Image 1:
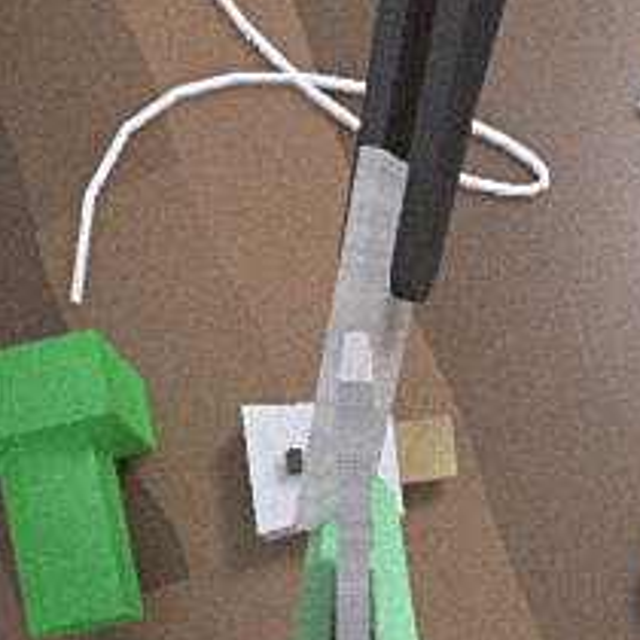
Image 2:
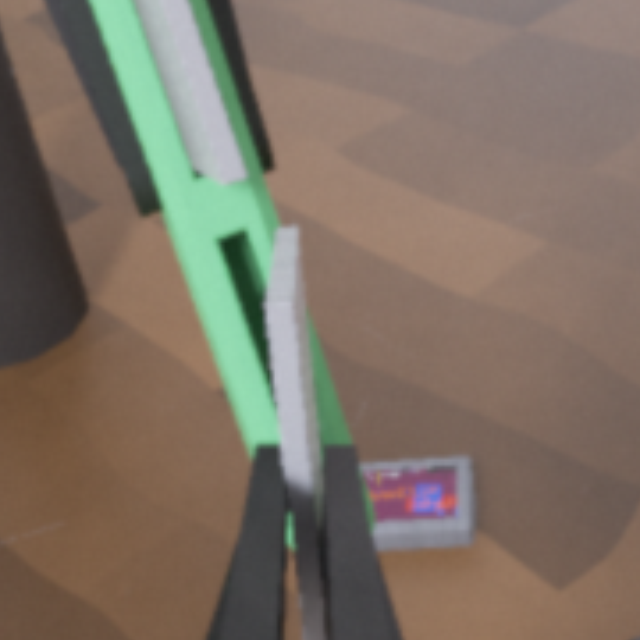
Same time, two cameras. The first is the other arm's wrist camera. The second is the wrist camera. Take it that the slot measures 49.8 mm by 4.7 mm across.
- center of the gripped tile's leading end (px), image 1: [339, 499]
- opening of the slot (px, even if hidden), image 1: [354, 507]
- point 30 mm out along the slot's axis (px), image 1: [356, 316]
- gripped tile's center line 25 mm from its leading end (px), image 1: [370, 344]
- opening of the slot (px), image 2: [287, 392]
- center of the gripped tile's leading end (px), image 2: [304, 388]
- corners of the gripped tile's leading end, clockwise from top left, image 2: [276, 227], [297, 225], [328, 535], [309, 537]
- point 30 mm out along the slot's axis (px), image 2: [325, 445]
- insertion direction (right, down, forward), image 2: [-0.16, -0.28, 0.95]
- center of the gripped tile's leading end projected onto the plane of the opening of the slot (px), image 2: [302, 386]
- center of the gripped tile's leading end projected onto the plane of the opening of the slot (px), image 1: [339, 507]
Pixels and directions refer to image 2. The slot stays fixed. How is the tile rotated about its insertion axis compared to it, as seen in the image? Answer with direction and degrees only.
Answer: clockwise 12 degrees
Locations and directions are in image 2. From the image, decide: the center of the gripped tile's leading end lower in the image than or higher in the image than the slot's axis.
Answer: higher
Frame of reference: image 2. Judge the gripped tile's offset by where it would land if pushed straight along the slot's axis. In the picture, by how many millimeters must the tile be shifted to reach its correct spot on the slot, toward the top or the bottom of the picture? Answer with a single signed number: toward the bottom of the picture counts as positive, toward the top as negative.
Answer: +0.9 mm
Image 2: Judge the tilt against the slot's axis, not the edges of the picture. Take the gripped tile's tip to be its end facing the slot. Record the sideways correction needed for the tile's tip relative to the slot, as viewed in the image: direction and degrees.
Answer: Left, 10°
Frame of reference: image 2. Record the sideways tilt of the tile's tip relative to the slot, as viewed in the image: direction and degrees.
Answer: Right, 10°
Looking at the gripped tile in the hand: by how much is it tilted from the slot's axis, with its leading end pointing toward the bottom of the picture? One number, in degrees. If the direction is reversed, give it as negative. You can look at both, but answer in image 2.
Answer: -3
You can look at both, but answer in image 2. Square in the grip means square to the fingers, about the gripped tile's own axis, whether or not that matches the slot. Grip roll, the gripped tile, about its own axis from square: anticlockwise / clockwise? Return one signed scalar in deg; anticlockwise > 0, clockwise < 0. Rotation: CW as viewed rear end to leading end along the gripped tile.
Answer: +6
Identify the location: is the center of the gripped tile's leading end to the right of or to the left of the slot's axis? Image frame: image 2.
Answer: right
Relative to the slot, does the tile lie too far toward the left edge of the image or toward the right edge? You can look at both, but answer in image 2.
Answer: It lies too far toward the right edge.
